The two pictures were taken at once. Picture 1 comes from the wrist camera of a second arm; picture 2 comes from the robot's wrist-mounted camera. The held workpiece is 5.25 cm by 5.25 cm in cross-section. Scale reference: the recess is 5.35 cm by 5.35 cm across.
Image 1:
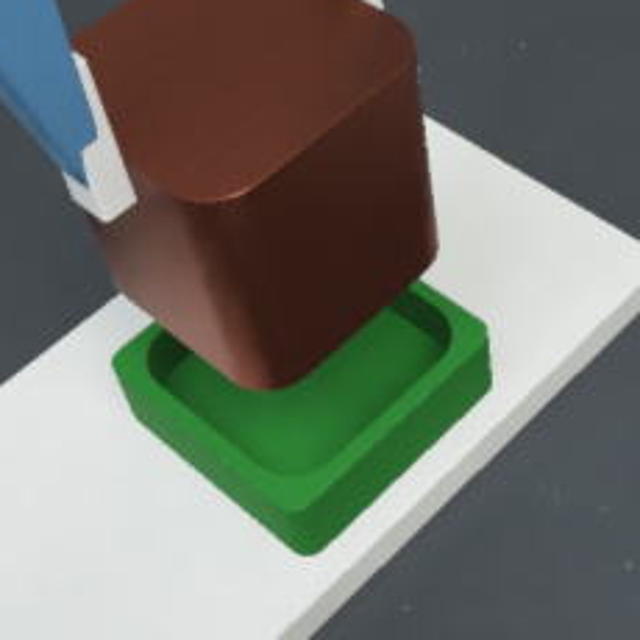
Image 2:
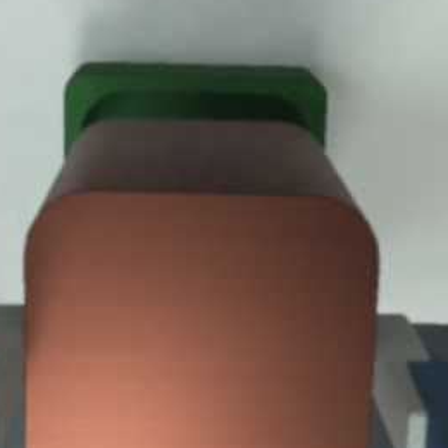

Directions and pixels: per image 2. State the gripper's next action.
It's lined up and straight, so push it straight in.
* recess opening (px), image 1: (298, 344)
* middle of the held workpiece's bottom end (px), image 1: (276, 257)
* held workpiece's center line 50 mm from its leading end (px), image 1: (225, 69)
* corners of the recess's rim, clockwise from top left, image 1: (126, 358), (302, 216), (472, 331), (294, 495)
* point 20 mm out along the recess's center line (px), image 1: (283, 286)
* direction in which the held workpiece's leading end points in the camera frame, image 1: [0.08, 0.62, 0.78]
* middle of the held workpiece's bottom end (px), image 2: (195, 244)
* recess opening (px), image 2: (193, 203)
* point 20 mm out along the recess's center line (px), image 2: (194, 230)
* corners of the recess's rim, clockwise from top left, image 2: (80, 89), (311, 94), (301, 313), (79, 308)
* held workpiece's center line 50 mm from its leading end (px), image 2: (198, 355)
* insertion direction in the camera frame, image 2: [0.01, -0.17, 0.99]
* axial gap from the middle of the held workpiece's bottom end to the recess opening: 29.0 mm
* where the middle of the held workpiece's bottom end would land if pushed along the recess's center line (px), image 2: (193, 203)
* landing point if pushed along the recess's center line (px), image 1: (298, 344)
